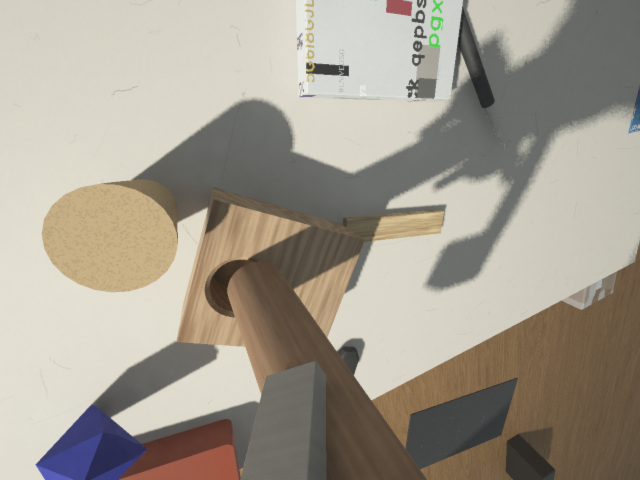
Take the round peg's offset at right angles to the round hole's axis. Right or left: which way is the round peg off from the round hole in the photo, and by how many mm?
Right, 6.8 mm

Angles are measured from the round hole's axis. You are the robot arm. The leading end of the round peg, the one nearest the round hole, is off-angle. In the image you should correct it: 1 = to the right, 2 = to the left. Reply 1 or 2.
1

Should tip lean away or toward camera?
away
